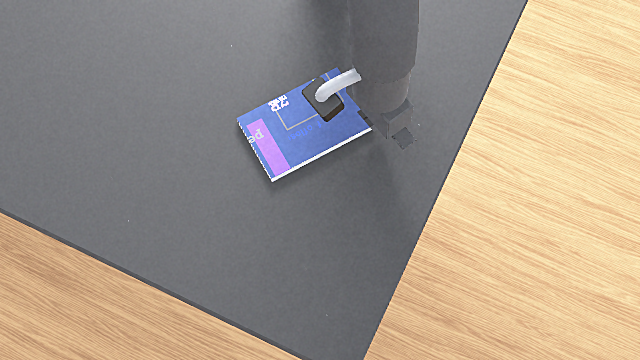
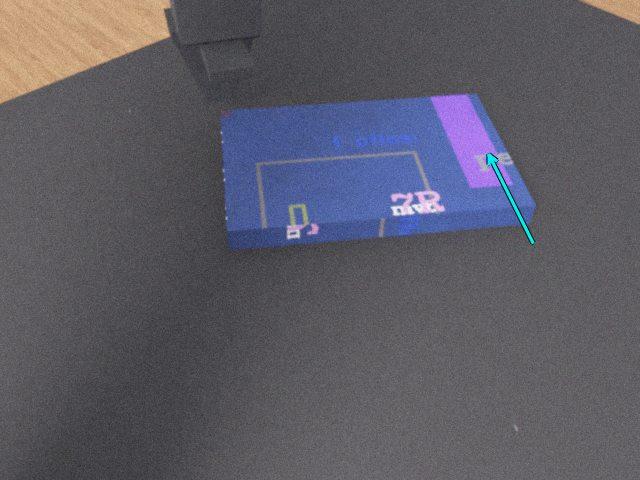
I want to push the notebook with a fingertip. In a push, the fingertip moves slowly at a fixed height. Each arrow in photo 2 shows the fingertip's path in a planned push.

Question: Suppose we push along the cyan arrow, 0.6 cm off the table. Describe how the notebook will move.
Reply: It slides, and turns counterclockwise by about 25° (seen from above).
